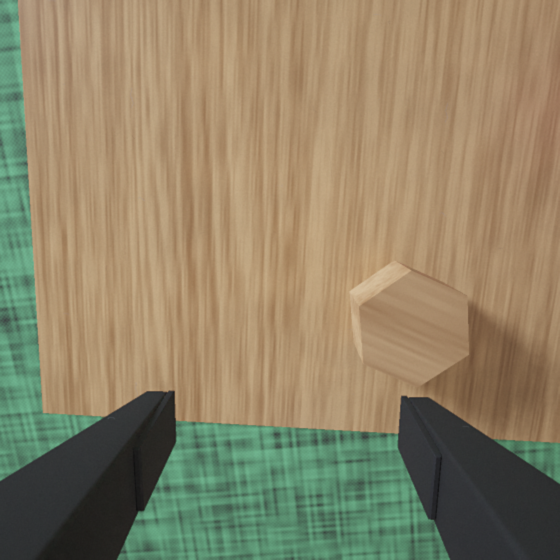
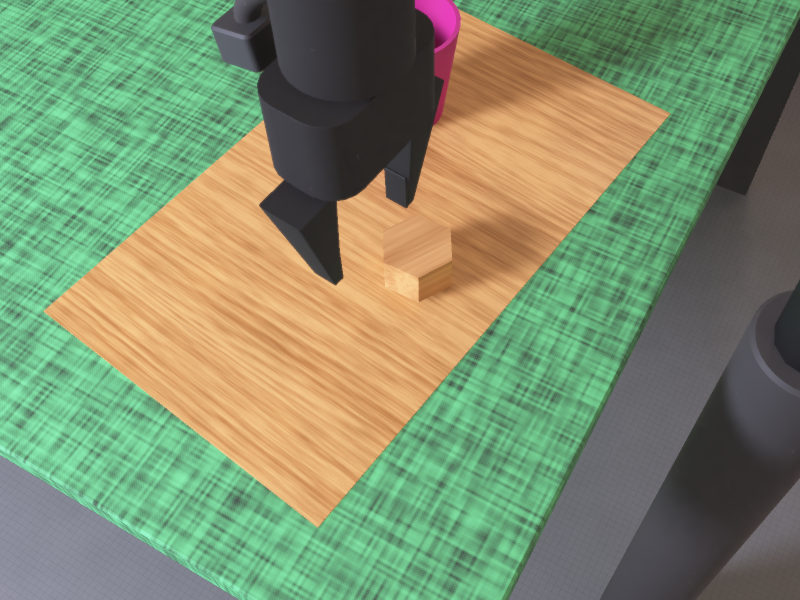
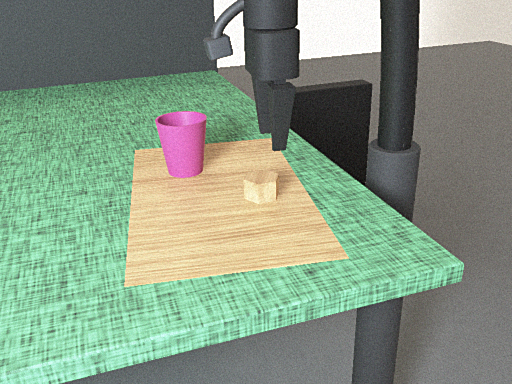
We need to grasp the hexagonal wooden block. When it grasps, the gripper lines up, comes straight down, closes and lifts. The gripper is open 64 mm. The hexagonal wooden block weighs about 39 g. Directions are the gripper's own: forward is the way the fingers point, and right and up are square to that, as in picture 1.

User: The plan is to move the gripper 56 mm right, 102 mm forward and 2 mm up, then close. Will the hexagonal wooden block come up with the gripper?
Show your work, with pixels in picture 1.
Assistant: Open fingertips: (333, 316) and (458, 318)
Their height above the table: 6 mm
Way in: clear.
The fingers overlap it by 25 mm from their tips.
Width at the pads: 50 mm
Once gripped, the pads press on it about 5° from head-on.
Weight: about 39 g
Center of mass: (405, 320), 1 mm horizontally from the middle of where it's gripped
The pads can hold that.
Answer: Yes.

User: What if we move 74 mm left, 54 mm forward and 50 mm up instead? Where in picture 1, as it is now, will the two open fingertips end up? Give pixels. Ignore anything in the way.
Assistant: (20, 226) and (182, 229)

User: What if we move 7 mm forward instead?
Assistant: (181, 405) and (393, 410)
